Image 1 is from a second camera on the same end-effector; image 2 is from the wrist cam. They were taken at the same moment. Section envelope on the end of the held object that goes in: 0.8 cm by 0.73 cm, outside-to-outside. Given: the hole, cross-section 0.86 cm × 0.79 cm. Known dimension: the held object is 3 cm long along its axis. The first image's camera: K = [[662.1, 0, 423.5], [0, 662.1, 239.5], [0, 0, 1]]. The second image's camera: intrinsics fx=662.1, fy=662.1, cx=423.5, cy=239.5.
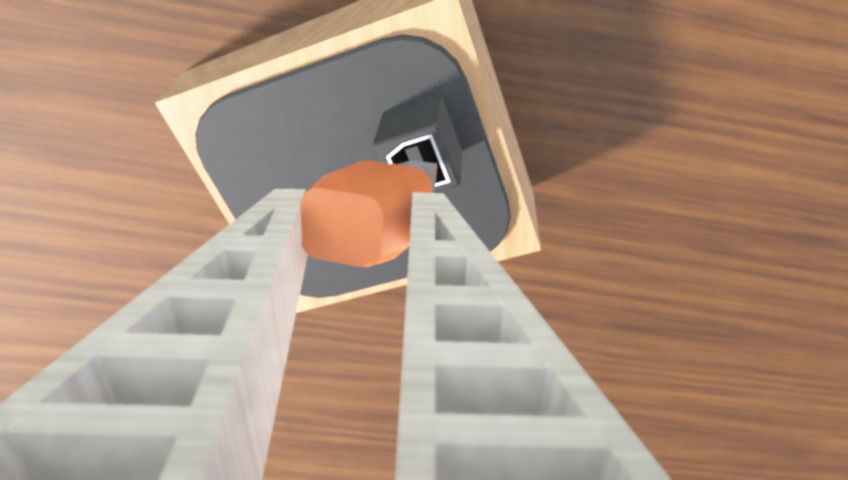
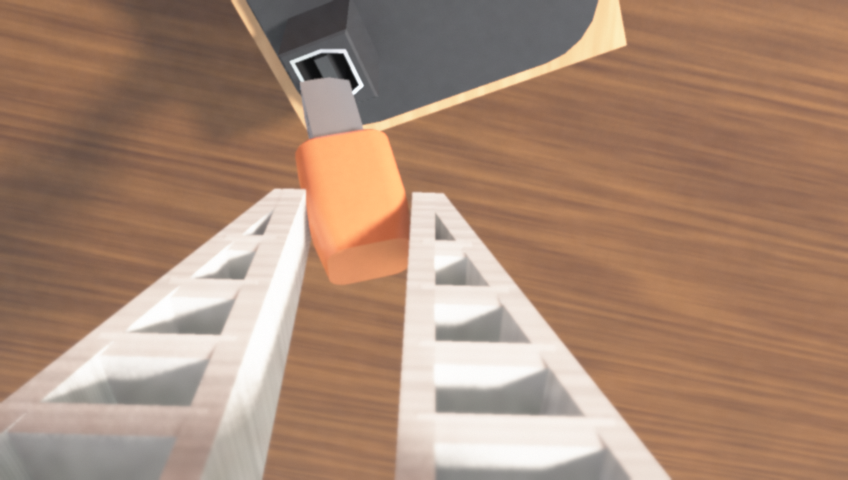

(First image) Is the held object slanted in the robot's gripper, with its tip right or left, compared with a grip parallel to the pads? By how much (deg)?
17° right
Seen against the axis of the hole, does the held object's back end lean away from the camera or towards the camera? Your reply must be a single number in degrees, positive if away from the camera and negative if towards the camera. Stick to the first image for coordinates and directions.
-15
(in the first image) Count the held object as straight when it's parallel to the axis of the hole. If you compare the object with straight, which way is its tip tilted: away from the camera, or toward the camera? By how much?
Away from the camera, 15 degrees
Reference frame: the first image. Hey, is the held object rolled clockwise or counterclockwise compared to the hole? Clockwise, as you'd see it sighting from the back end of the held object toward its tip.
clockwise
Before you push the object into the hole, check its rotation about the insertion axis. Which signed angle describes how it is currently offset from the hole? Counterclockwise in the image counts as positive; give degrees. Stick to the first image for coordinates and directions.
-22°
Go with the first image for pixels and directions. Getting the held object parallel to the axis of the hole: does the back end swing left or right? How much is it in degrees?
16° right
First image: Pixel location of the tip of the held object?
(414, 184)
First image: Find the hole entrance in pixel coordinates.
(417, 165)
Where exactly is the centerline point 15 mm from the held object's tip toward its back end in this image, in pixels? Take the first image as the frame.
(382, 203)
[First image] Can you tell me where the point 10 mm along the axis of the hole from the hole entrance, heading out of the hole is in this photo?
(412, 194)
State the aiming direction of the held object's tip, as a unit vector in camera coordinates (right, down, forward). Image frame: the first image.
[0.30, -0.26, 0.92]
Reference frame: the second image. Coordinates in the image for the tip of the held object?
(325, 96)
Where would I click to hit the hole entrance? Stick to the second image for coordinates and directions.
(329, 77)
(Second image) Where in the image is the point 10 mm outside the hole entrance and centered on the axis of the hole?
(324, 109)
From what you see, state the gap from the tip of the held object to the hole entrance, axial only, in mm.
6.3
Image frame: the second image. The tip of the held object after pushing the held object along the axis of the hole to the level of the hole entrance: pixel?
(328, 76)
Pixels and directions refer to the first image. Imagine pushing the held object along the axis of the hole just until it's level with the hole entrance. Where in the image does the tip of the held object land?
(417, 166)
